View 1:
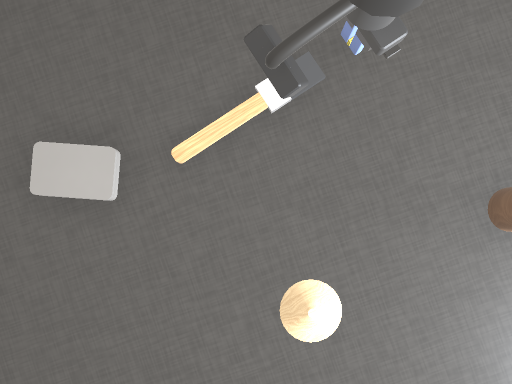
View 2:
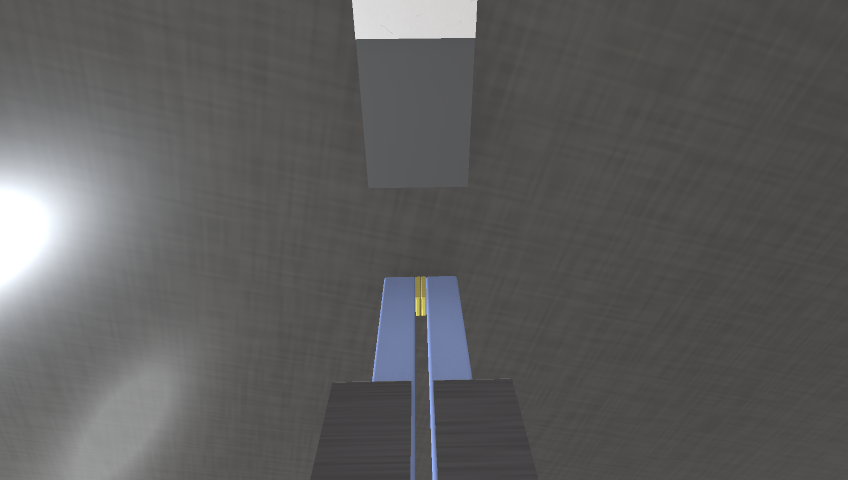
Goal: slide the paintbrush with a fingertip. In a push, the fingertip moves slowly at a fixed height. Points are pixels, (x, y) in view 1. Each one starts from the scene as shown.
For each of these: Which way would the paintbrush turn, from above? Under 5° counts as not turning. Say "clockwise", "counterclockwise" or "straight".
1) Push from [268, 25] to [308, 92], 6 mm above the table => clockwise
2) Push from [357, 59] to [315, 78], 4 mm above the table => straight
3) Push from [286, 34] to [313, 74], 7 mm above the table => clockwise
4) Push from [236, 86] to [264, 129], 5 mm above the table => counterclockwise
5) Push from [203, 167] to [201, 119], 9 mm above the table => clockwise
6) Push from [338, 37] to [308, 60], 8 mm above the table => straight
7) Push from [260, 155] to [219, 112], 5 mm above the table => clockwise
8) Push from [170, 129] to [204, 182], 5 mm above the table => counterclockwise
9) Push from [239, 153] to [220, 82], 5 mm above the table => clockwise
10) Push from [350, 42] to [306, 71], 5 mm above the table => straight
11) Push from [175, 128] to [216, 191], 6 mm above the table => counterclockwise
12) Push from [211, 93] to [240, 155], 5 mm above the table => counterclockwise
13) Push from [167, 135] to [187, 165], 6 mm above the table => counterclockwise
